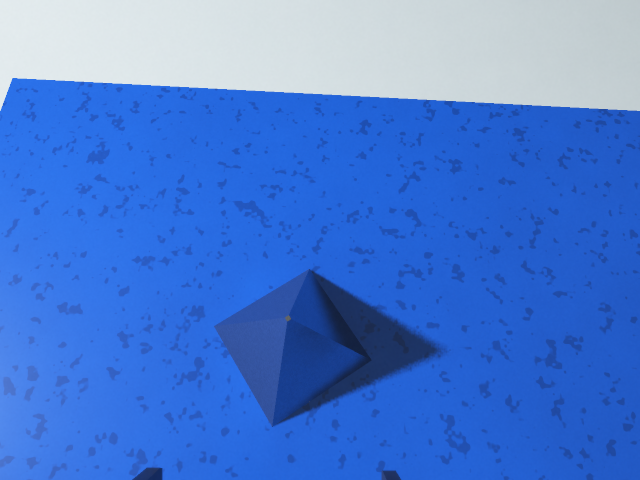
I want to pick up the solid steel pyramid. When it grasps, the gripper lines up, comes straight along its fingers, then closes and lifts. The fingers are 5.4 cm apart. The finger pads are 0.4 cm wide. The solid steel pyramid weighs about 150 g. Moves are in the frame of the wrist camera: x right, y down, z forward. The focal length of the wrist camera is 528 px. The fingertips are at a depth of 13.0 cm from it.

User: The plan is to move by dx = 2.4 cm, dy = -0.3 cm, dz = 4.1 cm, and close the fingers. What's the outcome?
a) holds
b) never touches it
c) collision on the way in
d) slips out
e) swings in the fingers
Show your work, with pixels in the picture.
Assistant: Open fingertips: (273, 408) and (439, 411)
Their height above the table: 1.0 cm
Way in: clear.
Between the pads: nothing. They close 0.3 cm short of it.
Answer: b

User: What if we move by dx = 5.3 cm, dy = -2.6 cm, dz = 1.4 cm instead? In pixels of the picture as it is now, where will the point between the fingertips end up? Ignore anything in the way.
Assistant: (472, 357)

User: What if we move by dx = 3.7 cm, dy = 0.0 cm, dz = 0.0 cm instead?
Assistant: (423, 476)

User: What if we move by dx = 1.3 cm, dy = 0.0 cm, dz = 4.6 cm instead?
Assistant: (322, 413)

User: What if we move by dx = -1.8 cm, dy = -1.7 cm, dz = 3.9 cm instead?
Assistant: (227, 368)

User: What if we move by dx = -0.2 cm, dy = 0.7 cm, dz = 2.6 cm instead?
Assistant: (274, 459)

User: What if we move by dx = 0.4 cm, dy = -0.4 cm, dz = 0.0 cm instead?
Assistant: (286, 459)
